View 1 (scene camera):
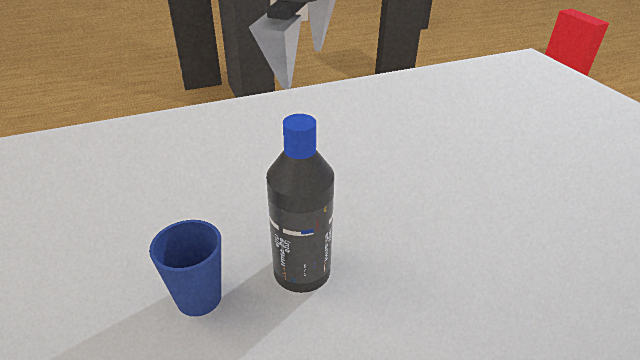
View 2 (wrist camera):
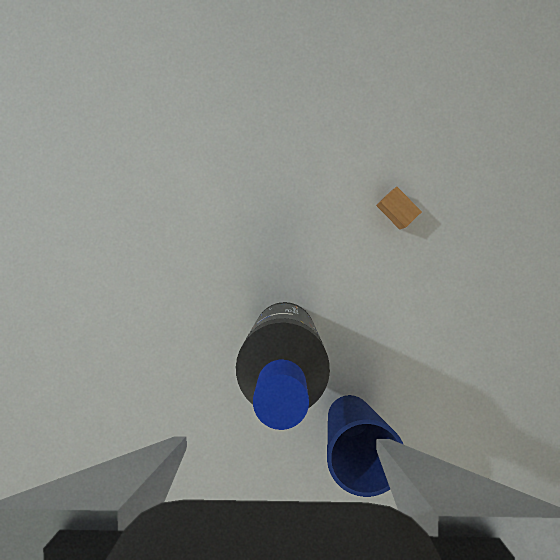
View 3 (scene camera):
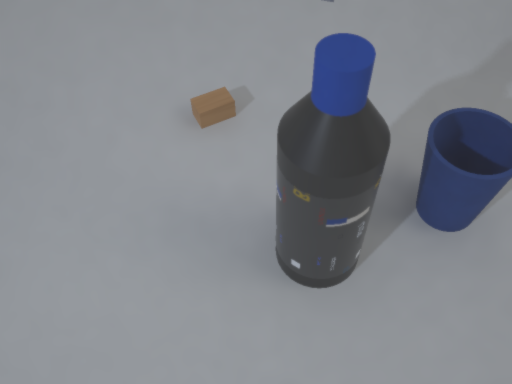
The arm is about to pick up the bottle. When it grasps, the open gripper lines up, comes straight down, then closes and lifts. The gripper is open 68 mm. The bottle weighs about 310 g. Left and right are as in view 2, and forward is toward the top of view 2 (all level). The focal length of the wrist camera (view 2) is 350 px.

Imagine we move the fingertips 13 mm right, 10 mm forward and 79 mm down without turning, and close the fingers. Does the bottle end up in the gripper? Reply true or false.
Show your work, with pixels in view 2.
Open fingertips: (248, 358) and (365, 359)
Their height above the table: 155 mm
Way in: clear.
The fingers overlap it by 30 mm from their tips.
They only catch its edge, so the first finger pushes it aside.
Answer: false

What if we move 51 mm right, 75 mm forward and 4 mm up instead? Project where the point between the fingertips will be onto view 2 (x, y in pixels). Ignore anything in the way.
(434, 230)

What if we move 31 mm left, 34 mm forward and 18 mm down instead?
(207, 338)
